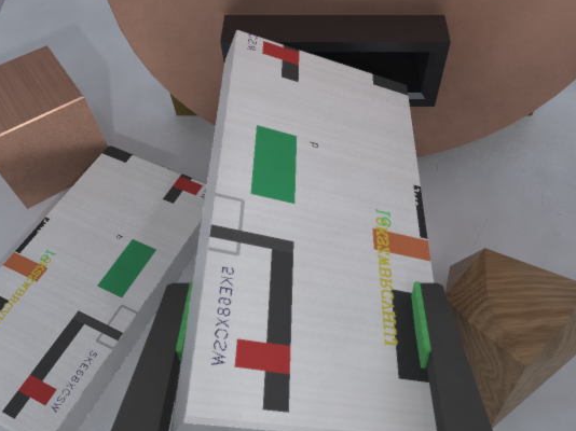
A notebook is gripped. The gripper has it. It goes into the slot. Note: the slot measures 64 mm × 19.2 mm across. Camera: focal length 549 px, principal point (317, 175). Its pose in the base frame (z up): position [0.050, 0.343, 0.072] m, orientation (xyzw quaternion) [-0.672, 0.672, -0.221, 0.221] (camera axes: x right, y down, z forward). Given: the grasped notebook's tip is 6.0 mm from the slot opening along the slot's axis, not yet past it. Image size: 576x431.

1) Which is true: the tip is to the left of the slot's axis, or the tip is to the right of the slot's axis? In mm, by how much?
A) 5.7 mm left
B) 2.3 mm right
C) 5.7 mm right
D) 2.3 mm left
A
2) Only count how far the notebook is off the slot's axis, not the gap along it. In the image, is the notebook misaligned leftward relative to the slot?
Yes
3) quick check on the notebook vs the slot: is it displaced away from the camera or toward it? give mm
toward the camera, 7.6 mm
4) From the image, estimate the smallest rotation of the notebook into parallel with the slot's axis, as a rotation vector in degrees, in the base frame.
[0, 0, 0]
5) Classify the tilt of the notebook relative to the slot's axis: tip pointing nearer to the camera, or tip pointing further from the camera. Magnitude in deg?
0 degrees
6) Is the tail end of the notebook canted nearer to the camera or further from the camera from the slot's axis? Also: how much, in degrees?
0 degrees
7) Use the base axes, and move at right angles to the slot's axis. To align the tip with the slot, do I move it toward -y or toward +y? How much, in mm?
-y, 5.9 mm
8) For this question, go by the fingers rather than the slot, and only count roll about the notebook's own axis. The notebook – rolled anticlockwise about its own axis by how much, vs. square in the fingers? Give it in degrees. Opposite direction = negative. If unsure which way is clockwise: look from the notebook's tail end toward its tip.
-23
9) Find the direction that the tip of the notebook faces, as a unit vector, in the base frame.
[1.00, 0.00, 0.00]
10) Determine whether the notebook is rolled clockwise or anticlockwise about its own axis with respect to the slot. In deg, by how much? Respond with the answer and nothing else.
Clockwise, 23 degrees
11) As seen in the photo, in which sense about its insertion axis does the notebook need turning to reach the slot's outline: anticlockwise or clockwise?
anticlockwise
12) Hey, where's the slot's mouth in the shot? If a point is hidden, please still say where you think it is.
(334, 76)
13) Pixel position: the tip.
(317, 72)
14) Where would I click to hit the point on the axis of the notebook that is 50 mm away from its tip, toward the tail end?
(317, 196)
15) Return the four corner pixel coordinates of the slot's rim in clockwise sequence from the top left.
(239, 55), (430, 55), (421, 95), (245, 95)
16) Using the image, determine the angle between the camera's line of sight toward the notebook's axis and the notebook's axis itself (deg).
43 degrees
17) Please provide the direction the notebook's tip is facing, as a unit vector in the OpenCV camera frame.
[0.00, -0.80, 0.59]
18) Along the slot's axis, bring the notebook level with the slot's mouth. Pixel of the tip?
(317, 60)
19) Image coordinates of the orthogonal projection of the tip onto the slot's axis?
(334, 88)
